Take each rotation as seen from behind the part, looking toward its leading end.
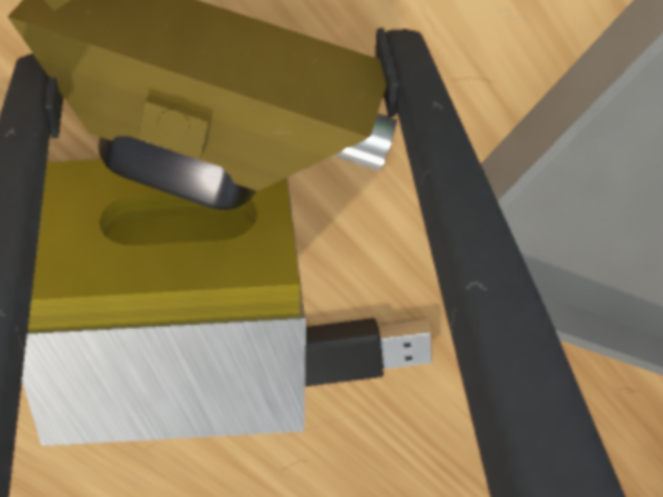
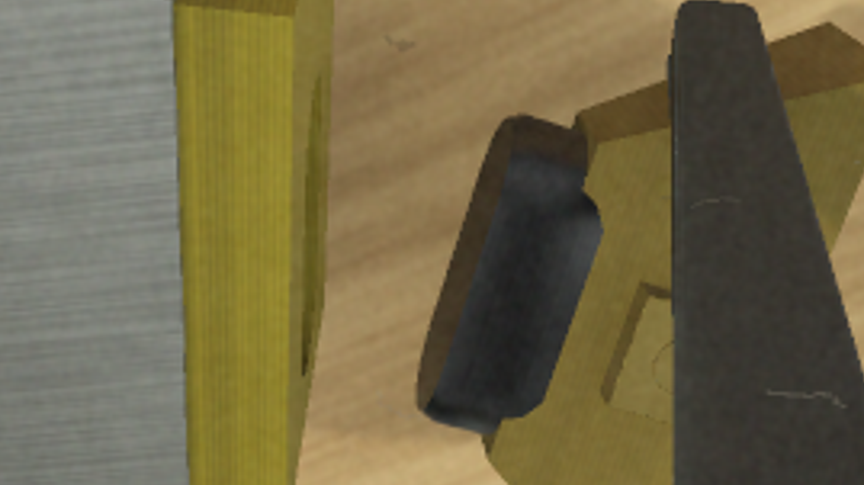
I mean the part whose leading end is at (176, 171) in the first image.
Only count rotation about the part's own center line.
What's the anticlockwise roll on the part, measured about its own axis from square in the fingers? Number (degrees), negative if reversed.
-18
